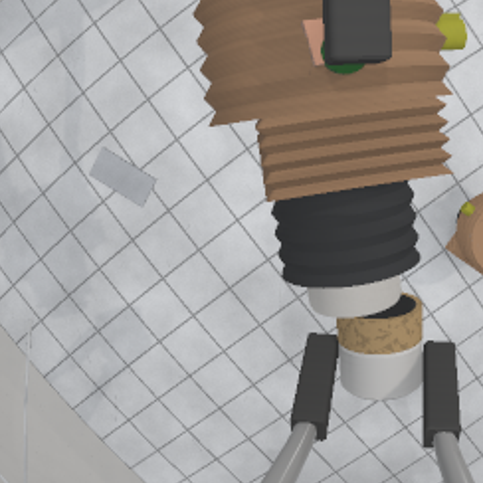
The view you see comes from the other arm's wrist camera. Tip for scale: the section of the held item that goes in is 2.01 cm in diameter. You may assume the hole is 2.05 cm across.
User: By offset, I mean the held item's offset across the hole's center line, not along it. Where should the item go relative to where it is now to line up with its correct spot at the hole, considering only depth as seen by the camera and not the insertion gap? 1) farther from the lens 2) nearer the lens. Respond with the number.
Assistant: 1
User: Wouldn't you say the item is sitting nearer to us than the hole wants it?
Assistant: Yes
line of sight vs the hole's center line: 69.4°
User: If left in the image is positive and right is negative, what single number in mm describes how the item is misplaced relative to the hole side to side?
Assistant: +5.5 mm
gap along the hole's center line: 12.0 mm
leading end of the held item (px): (355, 300)
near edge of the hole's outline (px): (380, 318)
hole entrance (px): (379, 304)
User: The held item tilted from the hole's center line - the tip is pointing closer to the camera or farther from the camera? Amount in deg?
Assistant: 0.9° farther
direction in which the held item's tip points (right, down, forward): [0.12, 0.95, 0.27]
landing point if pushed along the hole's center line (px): (358, 350)
